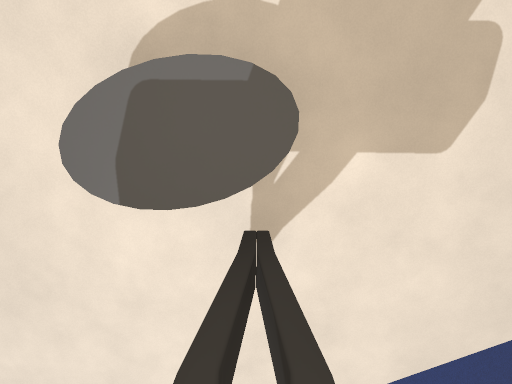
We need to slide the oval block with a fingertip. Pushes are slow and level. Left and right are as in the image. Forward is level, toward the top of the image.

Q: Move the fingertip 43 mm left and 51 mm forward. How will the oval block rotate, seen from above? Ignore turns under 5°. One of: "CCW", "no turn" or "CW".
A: CW

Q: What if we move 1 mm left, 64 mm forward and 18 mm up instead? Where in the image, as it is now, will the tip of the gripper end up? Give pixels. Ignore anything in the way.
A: (252, 126)

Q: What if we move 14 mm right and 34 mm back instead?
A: (280, 302)

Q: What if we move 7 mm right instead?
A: (268, 248)

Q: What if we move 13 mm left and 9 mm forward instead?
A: (232, 233)

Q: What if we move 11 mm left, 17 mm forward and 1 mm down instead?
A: (235, 217)
